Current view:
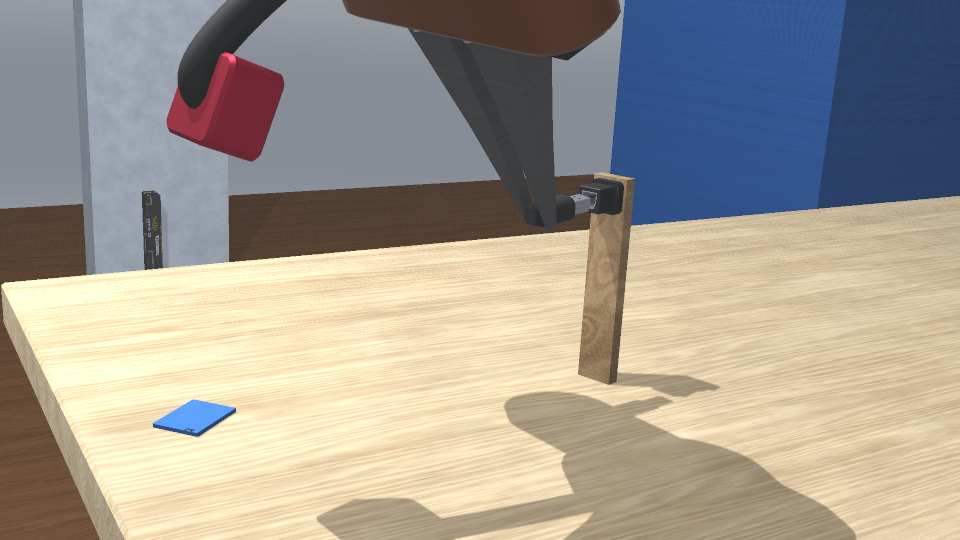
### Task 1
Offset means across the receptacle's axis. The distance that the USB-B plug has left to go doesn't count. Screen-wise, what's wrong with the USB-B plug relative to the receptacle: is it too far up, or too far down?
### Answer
It's too far down on the screen.

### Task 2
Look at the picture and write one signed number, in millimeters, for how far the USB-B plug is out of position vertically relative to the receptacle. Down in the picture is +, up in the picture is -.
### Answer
+1.1 mm

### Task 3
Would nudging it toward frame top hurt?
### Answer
No

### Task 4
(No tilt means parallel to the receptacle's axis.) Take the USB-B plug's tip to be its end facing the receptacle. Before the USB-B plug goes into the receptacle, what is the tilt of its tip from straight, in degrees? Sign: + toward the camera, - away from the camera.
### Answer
+9°

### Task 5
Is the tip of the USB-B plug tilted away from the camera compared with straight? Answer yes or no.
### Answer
no

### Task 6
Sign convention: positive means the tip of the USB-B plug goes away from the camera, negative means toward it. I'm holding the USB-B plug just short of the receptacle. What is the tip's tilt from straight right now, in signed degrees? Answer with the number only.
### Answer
-9

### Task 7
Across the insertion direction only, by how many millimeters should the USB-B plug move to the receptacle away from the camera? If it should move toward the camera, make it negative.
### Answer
+3.1 mm

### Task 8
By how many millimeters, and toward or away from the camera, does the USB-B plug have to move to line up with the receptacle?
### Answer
3.1 mm away from the camera.

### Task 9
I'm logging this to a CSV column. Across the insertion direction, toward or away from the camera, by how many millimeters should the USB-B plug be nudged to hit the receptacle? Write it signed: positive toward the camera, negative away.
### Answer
-3.1

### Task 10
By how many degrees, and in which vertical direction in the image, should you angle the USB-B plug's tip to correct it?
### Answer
2° down
